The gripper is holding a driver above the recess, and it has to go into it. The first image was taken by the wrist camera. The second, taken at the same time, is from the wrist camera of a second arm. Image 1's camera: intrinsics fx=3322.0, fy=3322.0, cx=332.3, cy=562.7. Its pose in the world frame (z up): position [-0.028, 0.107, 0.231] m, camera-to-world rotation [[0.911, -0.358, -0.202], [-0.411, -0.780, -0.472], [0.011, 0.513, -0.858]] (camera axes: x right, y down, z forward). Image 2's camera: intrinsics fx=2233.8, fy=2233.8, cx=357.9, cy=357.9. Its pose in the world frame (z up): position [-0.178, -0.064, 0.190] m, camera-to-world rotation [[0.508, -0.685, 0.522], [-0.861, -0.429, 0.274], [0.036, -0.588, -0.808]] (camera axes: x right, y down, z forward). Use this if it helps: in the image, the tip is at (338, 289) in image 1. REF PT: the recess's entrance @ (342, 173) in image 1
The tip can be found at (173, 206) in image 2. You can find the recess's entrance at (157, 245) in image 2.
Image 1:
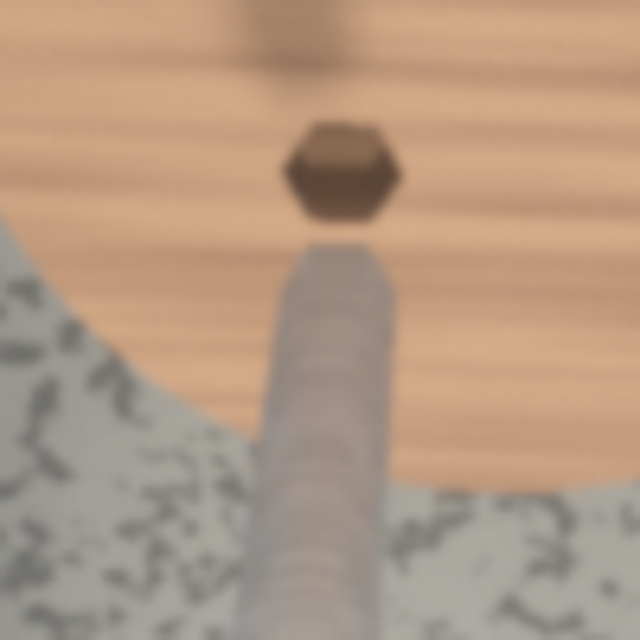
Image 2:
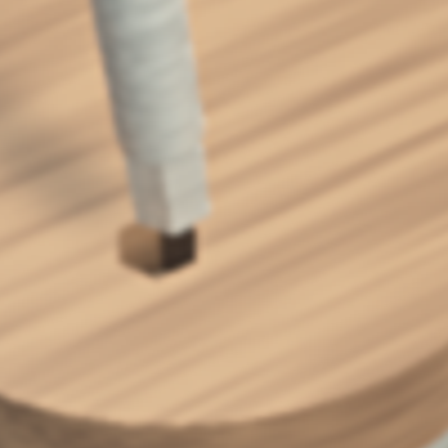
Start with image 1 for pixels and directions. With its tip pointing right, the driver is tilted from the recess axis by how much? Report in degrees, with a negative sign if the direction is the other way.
3

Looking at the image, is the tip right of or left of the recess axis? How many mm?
0 mm

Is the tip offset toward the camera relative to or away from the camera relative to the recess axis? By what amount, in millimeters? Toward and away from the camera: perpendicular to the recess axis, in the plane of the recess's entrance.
Away, 4 mm

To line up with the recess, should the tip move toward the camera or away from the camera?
Toward

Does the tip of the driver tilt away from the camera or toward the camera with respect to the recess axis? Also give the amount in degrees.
Away, 5°

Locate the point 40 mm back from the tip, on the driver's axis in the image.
(314, 543)

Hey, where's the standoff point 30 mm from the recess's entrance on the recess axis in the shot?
(348, 371)

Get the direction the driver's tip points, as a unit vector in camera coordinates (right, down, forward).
[0.04, -0.44, 0.90]

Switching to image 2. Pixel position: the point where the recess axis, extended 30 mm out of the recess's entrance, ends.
(145, 32)

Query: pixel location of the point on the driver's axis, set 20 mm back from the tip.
(146, 52)

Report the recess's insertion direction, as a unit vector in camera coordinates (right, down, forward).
[-0.04, 0.59, 0.81]

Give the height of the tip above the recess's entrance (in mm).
10 mm

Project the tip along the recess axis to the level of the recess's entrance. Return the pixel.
(176, 273)

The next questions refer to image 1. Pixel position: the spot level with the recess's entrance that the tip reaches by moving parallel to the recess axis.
(336, 225)
